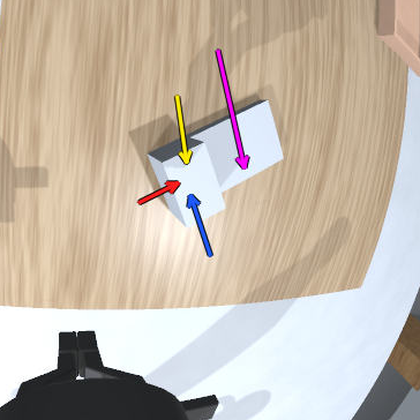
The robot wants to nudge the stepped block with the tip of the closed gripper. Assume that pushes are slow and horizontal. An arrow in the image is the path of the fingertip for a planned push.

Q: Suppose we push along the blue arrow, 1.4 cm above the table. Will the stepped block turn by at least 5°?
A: Yes
